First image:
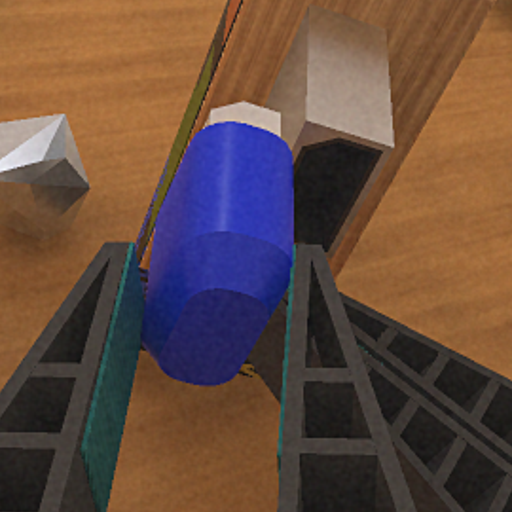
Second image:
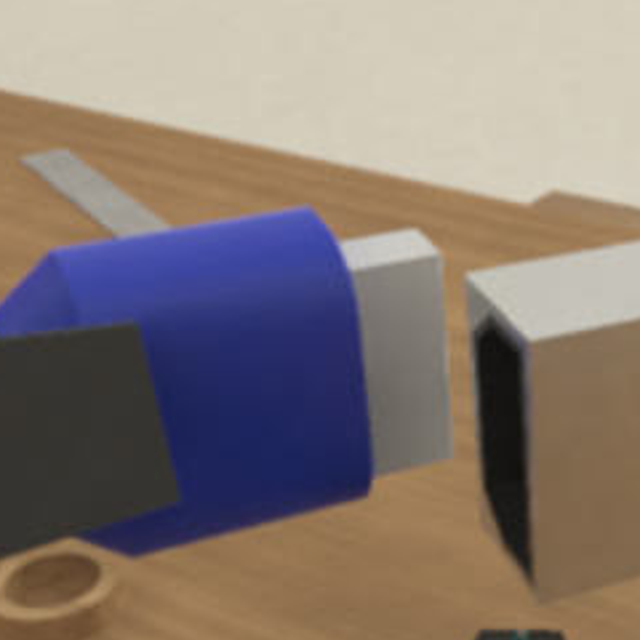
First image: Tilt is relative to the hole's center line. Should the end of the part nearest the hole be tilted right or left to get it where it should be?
right

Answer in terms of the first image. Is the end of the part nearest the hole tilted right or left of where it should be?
left

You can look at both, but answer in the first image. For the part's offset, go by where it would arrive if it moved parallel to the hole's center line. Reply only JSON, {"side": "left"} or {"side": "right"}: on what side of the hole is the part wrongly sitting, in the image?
{"side": "left"}

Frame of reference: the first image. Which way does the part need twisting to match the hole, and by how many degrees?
Counterclockwise, 2°

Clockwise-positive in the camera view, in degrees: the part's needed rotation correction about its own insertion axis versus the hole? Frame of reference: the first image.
-2°

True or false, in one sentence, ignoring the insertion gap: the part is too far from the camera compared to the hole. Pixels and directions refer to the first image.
False, it is not too far from the camera.
